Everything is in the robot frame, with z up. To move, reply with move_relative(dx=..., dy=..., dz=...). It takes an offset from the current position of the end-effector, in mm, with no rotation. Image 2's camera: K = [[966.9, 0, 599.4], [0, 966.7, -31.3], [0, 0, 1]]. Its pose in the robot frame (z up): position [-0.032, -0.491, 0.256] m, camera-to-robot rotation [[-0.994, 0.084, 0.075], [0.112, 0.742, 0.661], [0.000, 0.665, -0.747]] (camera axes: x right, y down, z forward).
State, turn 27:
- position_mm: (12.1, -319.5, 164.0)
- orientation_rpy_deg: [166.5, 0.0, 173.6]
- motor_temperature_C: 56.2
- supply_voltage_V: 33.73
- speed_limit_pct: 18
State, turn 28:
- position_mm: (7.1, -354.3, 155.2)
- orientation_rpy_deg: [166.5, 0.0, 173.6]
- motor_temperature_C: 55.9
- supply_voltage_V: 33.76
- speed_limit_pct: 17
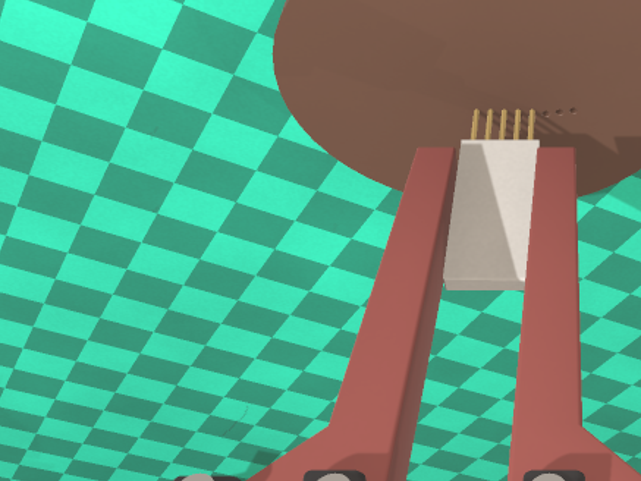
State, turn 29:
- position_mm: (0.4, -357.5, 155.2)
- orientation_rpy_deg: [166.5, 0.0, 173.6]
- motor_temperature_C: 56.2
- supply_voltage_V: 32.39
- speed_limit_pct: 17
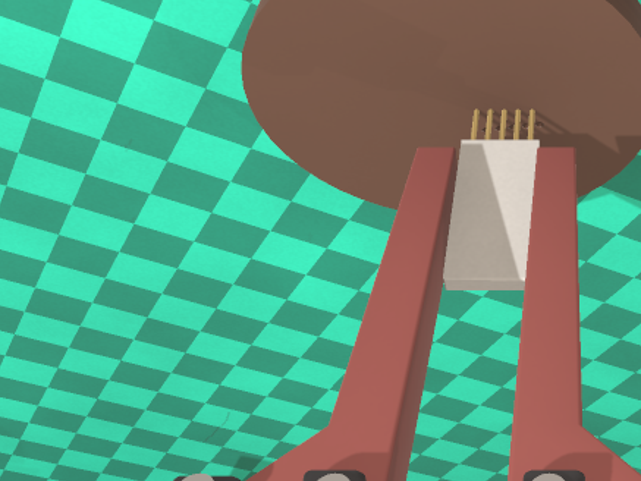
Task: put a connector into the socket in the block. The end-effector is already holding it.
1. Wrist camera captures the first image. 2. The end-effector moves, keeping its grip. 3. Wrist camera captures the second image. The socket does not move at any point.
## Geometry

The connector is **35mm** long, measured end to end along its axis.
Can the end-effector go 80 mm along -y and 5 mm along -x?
move_relative(dx=-5.0, dy=-80.0, dz=0.0)
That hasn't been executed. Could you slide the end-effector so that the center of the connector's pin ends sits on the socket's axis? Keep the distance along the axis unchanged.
move_relative(dx=-0.6, dy=5.1, dz=0.0)
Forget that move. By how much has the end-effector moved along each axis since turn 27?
(-11.7, -38.0, -8.8)
